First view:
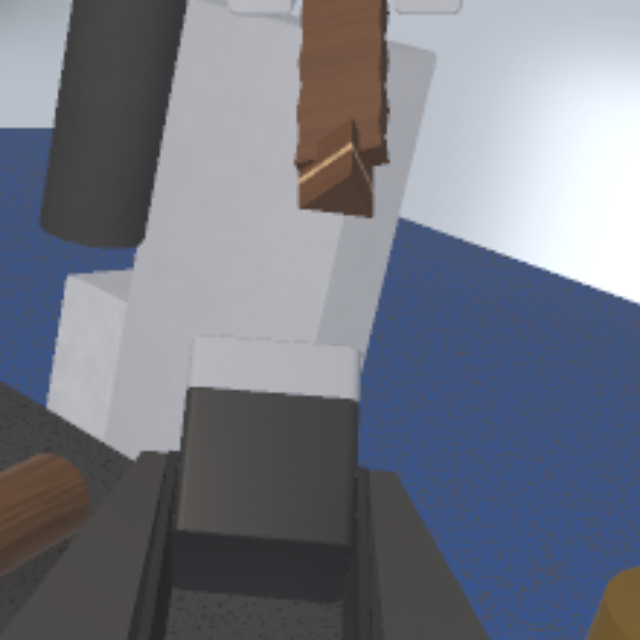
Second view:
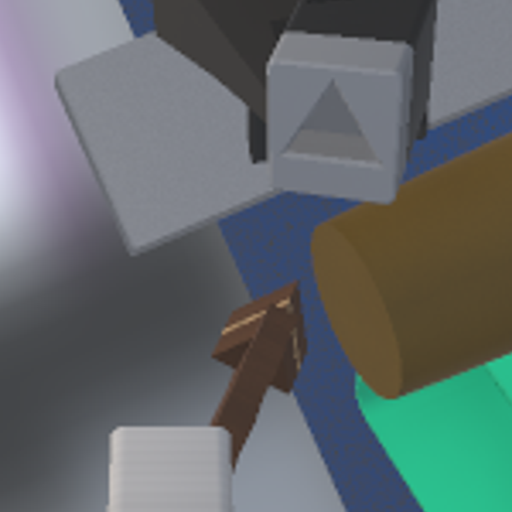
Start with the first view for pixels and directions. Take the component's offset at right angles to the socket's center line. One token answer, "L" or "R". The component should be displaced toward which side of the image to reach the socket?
L
